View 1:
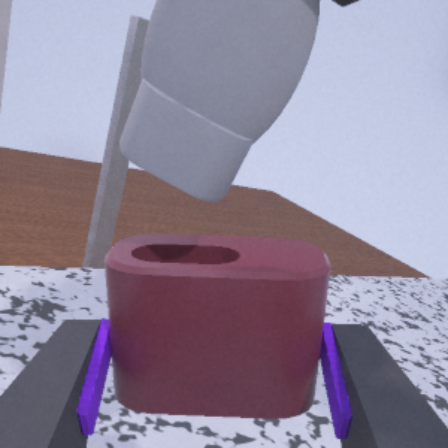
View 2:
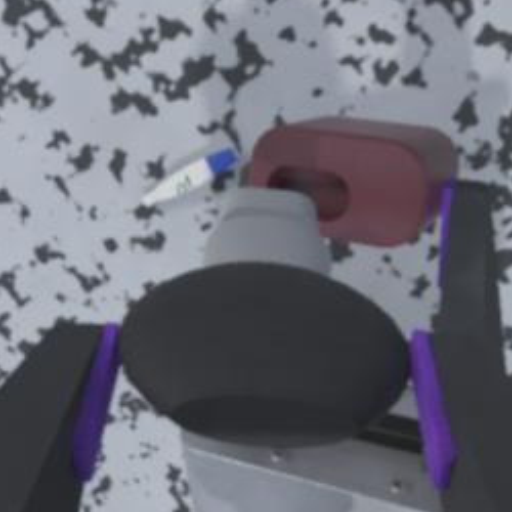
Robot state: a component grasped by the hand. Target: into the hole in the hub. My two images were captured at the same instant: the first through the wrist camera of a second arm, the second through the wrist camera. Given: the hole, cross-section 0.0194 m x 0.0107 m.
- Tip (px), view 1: [171, 172]
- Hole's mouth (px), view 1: [185, 253]
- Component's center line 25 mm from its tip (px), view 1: [243, 11]
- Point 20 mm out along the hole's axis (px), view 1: [185, 132]
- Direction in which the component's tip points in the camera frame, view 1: [-0.44, 0.70, 0.56]
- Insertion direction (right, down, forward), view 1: [-0.03, 0.88, 0.47]
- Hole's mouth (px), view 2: [307, 193]
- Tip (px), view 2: [269, 212]
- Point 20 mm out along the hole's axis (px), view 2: [266, 211]
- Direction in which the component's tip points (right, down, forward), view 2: [-0.01, -0.55, 0.84]
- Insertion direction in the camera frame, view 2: [0.41, -0.36, 0.84]
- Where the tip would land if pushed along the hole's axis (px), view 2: [297, 200]
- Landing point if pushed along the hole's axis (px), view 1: [173, 256]
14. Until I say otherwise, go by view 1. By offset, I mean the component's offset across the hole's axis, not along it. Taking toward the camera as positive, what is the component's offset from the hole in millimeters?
1.5 mm
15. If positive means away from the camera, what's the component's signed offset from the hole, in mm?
-1.5 mm
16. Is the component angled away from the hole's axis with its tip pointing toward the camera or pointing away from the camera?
Away
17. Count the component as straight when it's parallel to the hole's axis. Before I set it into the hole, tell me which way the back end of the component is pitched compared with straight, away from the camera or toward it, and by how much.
Toward the camera by 12°
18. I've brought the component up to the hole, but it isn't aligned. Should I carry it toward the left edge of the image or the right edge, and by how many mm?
The right edge, 2.2 mm
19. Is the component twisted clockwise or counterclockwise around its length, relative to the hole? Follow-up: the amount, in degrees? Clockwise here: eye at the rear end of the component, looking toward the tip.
Clockwise, 4°
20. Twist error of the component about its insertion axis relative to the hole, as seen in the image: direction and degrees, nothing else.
clockwise 4°
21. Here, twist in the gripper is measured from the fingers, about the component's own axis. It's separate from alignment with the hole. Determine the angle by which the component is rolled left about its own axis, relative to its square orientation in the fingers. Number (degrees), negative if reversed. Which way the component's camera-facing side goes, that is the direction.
4
